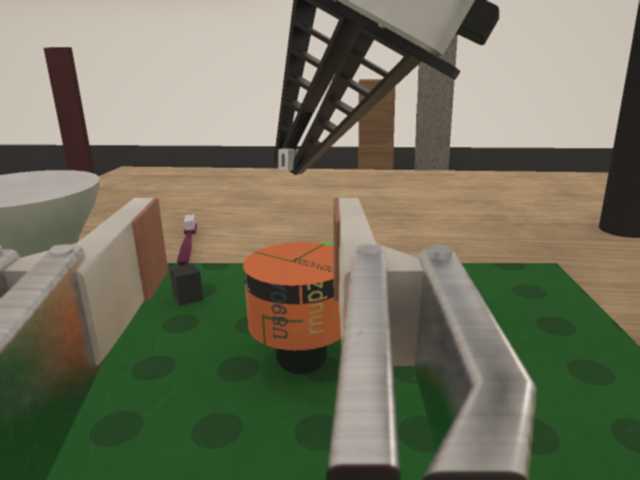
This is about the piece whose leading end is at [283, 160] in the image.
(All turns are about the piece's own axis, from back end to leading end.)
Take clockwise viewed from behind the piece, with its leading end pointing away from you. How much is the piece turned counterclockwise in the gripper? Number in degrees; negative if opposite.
-28

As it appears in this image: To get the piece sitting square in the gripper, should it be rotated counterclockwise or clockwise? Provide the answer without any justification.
Clockwise

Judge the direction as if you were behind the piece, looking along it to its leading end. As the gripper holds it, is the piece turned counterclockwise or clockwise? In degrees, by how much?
28° clockwise
